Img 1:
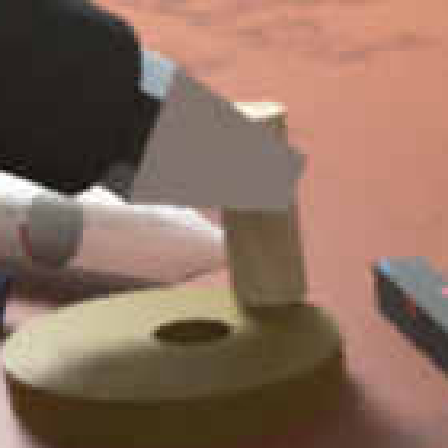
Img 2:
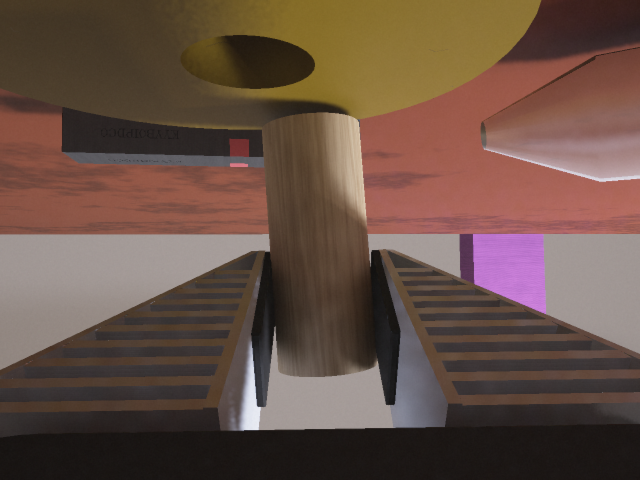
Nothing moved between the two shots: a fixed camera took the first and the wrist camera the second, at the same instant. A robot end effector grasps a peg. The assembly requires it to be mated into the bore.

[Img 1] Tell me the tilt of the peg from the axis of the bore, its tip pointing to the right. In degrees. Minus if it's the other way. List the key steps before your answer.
Tip at (270, 294)
50 mm back along its center line: (244, 111)
If it were straight, that would be at (249, 113)
The difference has a component of 4.4 px to the left
At about 3.85 px/mm, that's 4.4 / 3.85 = 1.1 mm
Its rear end leans asin(1.1 / 50) = 1° that way, so its tip points to the right
=> 1
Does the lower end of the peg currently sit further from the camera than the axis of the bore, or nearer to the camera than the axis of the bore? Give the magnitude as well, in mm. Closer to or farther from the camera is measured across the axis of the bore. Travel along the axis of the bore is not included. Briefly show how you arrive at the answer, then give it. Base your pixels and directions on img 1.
Img 1: tip at (270, 294), bore at (192, 331)
Img 2: tip at (310, 127), bore at (249, 65)
Let g be the gap along the axis, d the offset away from img 1's camera, and s the offset to the right in img 1
s ≈ 21.8 mm
In img 1 it looks 8.4 mm out along the axis: 0.95 g + 0.33 d - 0.01 s = 8.4
In img 2 it looks 12.9 mm across the axis (right is positive): 0.97 d - 0.25 s = 12.9
Solving: g = 2.5 mm, d = 18.9 mm
=> Further, 18.9 mm
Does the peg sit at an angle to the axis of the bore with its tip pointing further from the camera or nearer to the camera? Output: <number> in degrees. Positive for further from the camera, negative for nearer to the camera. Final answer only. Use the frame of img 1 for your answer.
-3
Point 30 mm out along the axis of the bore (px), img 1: (177, 222)
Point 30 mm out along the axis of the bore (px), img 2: (249, 254)
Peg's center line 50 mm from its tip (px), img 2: (327, 364)
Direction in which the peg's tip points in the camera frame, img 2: [-0.07, -1.00, 0.05]
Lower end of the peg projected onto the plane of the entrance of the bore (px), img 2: (310, 116)
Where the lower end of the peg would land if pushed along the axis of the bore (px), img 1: (271, 303)
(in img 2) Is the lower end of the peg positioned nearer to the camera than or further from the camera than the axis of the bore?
Further
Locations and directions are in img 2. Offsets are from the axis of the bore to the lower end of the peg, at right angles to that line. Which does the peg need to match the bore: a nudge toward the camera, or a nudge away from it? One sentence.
It needs a nudge toward the camera.
